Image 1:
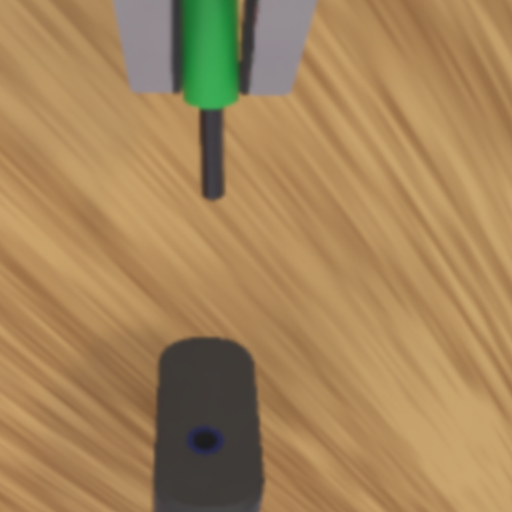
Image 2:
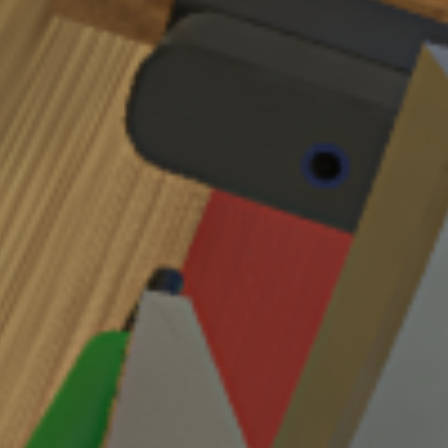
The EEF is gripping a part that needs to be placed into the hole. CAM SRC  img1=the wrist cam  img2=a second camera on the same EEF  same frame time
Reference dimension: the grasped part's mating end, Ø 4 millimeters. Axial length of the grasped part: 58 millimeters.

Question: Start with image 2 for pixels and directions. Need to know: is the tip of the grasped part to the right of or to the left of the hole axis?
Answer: Left
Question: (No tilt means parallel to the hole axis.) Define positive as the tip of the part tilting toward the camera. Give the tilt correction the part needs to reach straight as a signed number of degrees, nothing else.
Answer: -3
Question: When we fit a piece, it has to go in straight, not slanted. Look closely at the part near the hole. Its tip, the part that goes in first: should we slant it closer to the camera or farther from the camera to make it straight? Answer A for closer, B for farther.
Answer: B
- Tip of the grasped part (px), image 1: (213, 196)
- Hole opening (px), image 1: (205, 440)
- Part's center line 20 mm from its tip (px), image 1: (210, 85)
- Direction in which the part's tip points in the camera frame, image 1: [0.05, 0.78, 0.62]
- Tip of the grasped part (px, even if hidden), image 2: (168, 279)
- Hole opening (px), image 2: (325, 166)
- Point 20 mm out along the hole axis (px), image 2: (309, 221)
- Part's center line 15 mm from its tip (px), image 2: (131, 351)
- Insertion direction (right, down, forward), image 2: [0.26, -0.26, 0.93]
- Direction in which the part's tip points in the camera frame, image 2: [0.27, -0.30, 0.91]
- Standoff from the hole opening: 0.0468 m
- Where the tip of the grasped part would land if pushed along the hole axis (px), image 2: (241, 137)
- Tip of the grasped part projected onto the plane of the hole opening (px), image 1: (205, 391)
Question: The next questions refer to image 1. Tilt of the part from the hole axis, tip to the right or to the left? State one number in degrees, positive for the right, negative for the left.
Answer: 3
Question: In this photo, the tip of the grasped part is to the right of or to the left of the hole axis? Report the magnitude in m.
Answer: 0.0005 m left
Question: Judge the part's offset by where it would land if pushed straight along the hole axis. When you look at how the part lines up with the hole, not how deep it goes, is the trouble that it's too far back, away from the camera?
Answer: Yes
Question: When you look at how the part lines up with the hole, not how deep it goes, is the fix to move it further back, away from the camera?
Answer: No
